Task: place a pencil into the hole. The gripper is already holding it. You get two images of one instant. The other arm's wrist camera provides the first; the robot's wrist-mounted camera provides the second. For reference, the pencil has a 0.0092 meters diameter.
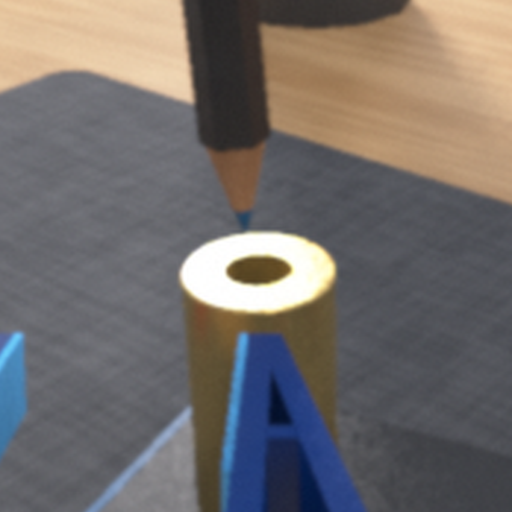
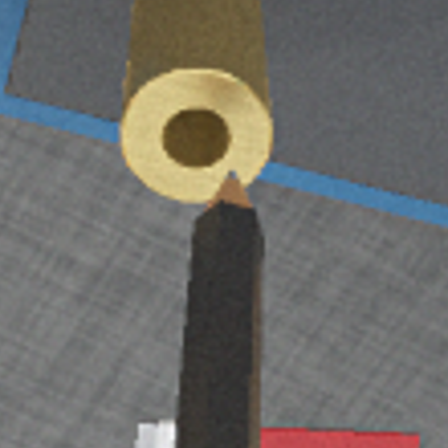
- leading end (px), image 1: (245, 229)
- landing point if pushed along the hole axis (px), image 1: (247, 286)
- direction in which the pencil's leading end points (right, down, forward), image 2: [0.05, -0.51, 0.86]
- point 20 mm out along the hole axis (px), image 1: (252, 135)
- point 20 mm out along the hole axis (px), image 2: (195, 215)
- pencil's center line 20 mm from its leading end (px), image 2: (227, 266)
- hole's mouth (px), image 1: (258, 269)
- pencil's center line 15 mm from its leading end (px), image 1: (233, 121)
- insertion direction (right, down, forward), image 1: [0.02, 0.89, 0.45]
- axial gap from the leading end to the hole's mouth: 8.7 mm
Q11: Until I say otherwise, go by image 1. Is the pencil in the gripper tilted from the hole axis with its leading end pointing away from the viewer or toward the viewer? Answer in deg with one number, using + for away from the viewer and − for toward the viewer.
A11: -4
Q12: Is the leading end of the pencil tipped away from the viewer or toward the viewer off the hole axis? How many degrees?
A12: 4° toward
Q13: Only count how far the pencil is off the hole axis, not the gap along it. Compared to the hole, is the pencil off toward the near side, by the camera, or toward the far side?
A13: Toward the near side, 4.6 mm.
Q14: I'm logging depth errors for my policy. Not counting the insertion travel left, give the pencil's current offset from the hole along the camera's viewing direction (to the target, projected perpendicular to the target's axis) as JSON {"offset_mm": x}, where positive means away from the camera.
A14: {"offset_mm": -4.6}
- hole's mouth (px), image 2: (196, 138)
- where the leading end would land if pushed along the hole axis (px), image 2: (230, 140)
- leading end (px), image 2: (232, 172)
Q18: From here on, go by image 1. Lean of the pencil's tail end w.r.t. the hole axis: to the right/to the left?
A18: left
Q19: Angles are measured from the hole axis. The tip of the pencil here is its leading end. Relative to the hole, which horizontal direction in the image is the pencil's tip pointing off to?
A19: Right
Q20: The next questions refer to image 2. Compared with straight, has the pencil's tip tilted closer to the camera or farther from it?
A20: Closer to the camera.
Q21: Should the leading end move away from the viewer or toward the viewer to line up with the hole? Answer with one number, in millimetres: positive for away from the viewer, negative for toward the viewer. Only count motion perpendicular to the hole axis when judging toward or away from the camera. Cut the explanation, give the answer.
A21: -0.5
